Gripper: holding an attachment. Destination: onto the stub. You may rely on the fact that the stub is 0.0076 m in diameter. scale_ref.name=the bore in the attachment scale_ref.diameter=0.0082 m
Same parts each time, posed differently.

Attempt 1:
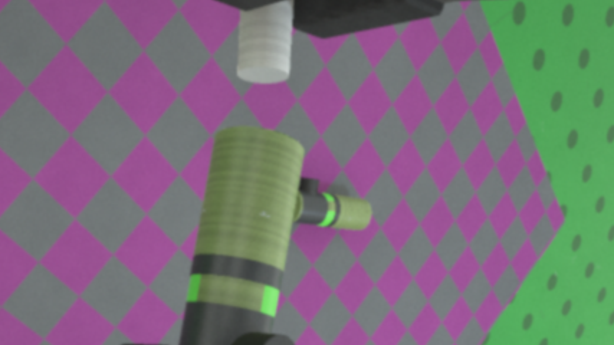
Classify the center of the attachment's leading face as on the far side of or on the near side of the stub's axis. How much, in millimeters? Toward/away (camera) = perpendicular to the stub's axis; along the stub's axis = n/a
0.0 mm
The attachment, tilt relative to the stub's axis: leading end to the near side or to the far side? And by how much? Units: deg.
8 degrees to the far side
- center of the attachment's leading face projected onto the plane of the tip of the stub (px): [263, 75]

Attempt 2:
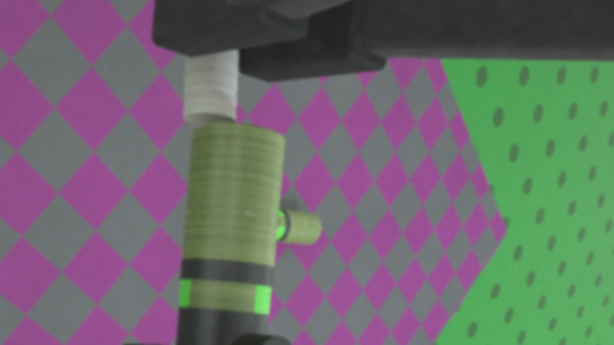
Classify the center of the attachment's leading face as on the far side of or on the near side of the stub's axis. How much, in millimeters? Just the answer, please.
1.9 mm to the near side
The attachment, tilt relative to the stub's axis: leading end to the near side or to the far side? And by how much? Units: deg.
3 degrees to the far side
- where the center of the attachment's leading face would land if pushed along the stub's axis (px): [239, 118]
